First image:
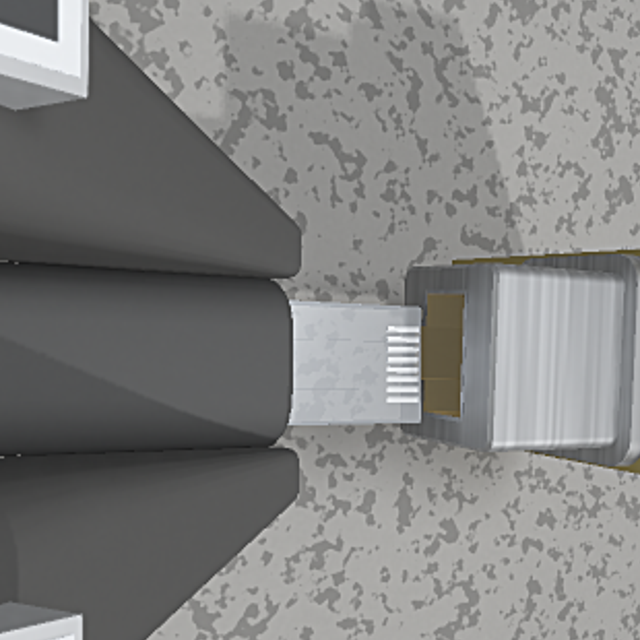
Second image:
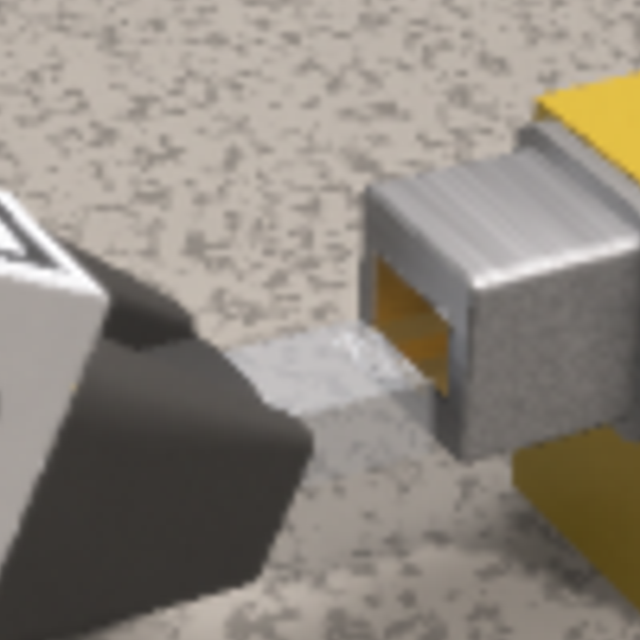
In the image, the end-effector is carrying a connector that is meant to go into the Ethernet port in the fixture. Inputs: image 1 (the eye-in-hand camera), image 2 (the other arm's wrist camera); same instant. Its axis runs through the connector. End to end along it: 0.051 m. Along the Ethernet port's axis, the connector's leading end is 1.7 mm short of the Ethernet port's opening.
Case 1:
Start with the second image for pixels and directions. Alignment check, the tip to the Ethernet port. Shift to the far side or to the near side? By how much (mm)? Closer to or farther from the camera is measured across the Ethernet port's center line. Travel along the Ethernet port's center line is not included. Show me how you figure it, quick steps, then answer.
The second image: tip at (398, 383), Ethernet port at (410, 324)
The first image: tip at (406, 364), Ethernet port at (443, 354)
Let g be the gap along the axis, d the offset away from the second image's camera, and s the offset downward in the second image
s ≈ 4.3 mm
In the second image it looks 2.2 mm out along the axis: 0.9 g + 0.44 d = 2.2
In the first image it looks 1.1 mm across the axis (down is positive): -0.83 d + 0.56 s = 1.1
Solving: g = 1.7 mm, d = 1.6 mm
Final answer: 1.6 mm to the near side

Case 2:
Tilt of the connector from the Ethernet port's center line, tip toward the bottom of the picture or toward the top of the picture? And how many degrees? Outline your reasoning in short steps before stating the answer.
Tip at (398, 383)
10 mm back along its center line: (288, 412)
If it were straight, that would be at (288, 412)
The difference has a component of 0.0 px toward the bottom of the picture
At about 12.63 px/mm, that's 0.0 / 12.63 = 0.0 mm
Its back end leans asin(0.0 / 10) = 0° that way
Final answer: 0 degrees
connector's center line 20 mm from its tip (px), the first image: (216, 362)
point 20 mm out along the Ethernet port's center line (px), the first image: (253, 350)
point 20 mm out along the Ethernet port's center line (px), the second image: (189, 381)
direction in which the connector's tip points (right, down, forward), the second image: [0.91, -0.18, 0.37]
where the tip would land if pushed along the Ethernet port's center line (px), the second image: (416, 378)
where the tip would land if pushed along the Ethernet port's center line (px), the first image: (420, 365)
